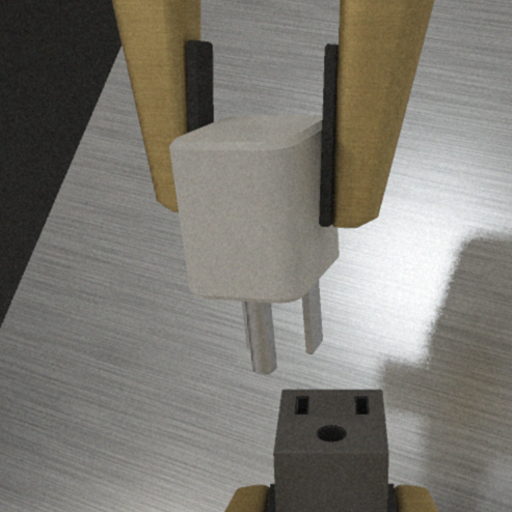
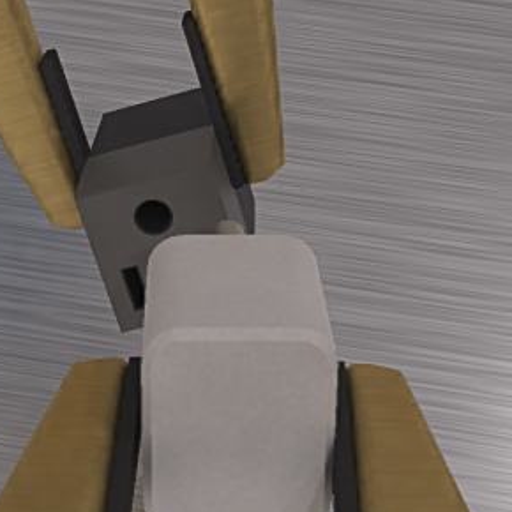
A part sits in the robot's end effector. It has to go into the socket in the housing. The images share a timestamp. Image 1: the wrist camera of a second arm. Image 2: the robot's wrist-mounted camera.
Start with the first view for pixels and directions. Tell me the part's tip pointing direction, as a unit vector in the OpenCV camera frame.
[0.05, 0.91, 0.42]
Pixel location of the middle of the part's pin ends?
(276, 356)
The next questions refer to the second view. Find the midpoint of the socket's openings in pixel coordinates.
(164, 250)
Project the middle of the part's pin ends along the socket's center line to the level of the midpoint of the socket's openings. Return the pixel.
(229, 230)
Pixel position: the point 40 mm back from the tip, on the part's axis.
(237, 417)
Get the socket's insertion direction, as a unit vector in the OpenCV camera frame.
[0.02, -0.33, 0.94]
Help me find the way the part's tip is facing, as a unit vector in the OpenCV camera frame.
[-0.03, -0.33, 0.94]
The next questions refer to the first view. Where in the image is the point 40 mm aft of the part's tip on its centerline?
(256, 153)
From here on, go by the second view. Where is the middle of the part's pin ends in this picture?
(227, 270)
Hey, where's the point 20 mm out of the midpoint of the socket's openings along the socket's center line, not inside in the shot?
(154, 308)
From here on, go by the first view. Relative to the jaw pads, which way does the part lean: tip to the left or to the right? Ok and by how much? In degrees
Right, 3.2 degrees
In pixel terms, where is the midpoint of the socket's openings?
(331, 417)
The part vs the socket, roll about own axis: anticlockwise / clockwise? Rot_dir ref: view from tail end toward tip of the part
Clockwise
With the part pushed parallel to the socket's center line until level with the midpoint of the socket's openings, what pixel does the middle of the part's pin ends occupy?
(278, 419)
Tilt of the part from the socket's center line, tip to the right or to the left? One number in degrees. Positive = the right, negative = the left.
+3.0
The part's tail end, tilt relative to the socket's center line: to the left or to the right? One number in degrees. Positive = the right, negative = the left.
-3.0
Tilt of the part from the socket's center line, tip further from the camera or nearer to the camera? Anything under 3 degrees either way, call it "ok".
ok
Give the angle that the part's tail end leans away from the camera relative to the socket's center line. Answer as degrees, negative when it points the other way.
+1.2
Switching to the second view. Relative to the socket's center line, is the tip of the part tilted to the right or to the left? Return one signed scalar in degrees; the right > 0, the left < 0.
-3.2
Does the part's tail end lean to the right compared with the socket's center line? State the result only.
Yes
